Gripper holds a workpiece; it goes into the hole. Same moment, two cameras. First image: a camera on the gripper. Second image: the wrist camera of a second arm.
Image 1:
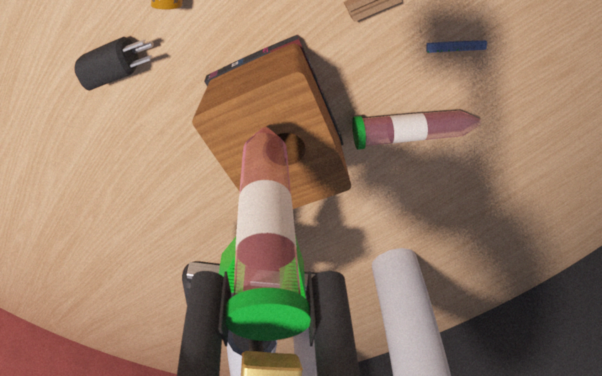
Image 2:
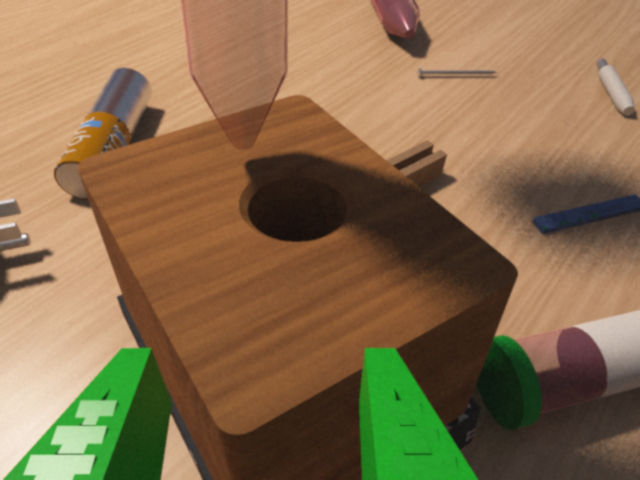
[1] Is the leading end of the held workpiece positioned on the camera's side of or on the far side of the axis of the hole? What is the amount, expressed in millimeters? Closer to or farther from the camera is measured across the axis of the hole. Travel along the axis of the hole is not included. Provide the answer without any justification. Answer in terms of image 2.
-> 17.8 mm to the far side
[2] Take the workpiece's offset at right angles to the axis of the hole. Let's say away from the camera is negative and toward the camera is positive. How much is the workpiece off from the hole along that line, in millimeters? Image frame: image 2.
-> -17.8 mm
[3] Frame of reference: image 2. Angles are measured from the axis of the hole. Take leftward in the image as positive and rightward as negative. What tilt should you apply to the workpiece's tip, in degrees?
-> -2.0°
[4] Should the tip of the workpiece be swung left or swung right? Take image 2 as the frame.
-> It should be swung right.
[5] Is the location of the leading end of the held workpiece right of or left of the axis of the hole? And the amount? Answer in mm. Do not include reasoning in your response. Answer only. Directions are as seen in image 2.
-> 12.9 mm left
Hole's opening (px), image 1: (285, 151)
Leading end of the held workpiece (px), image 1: (265, 131)
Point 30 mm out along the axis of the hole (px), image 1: (286, 182)
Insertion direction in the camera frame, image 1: [-0.05, -0.66, 0.75]
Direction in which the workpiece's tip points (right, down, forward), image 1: [-0.09, -0.65, 0.75]
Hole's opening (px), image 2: (297, 201)
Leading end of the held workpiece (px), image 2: (242, 143)
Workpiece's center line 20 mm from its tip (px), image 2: (239, 71)
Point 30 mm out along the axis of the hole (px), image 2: (295, 91)
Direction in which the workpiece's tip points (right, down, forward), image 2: [-0.05, 0.73, 0.68]
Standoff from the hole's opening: 5.9 mm
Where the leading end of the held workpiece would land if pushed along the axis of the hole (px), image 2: (244, 161)
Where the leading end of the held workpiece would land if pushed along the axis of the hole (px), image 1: (265, 126)
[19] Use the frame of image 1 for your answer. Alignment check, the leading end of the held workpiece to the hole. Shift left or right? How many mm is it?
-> 12.5 mm right
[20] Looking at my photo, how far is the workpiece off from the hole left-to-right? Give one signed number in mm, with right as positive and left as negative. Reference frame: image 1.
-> -12.5 mm
